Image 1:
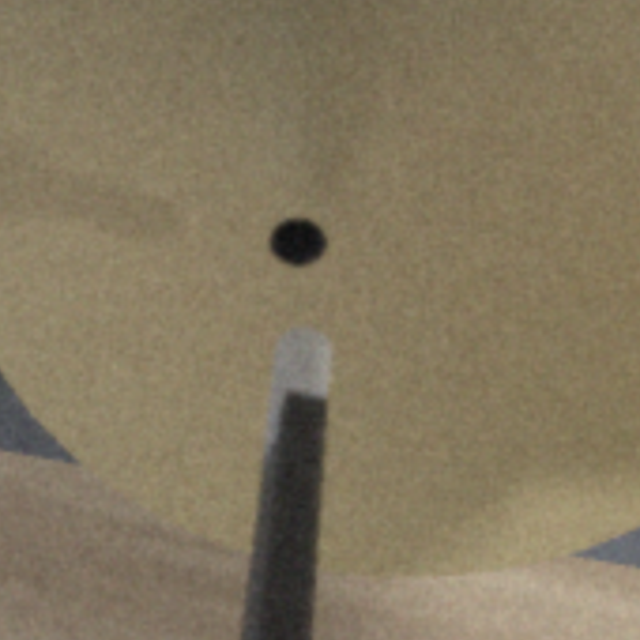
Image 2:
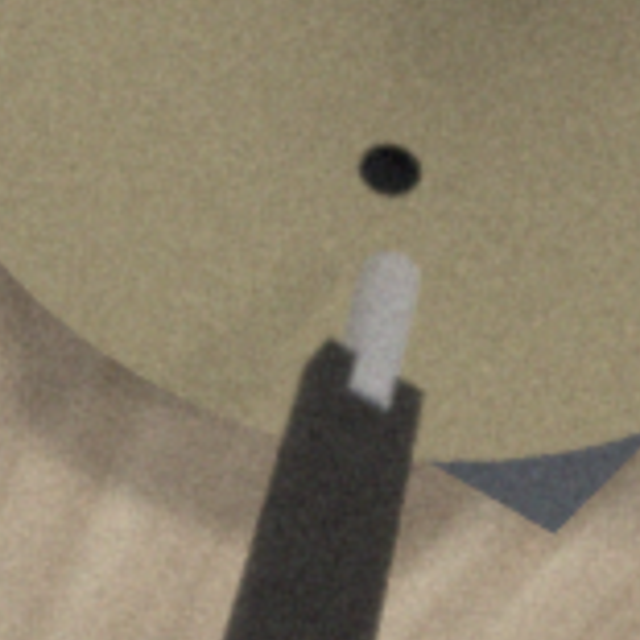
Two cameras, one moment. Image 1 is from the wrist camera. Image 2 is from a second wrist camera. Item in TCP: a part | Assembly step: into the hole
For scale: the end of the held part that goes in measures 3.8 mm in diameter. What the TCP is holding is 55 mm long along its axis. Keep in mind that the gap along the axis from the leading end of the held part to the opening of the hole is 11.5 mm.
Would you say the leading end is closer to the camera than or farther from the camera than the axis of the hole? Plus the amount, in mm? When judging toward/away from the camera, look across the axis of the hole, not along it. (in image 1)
farther, 1.6 mm

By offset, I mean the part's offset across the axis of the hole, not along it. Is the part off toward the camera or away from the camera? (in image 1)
away from the camera

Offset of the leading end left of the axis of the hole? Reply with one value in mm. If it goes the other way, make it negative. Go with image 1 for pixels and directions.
-0.5
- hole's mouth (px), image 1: (298, 242)
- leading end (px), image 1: (303, 348)
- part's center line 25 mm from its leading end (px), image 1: (278, 596)
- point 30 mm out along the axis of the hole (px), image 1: (292, 502)
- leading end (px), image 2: (390, 274)
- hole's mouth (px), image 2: (389, 170)
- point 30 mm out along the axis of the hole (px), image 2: (312, 471)
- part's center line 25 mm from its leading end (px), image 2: (317, 572)
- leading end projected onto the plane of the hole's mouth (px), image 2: (414, 172)
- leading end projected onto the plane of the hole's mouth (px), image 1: (304, 260)

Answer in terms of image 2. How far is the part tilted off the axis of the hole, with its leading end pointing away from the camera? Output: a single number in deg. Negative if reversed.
-3
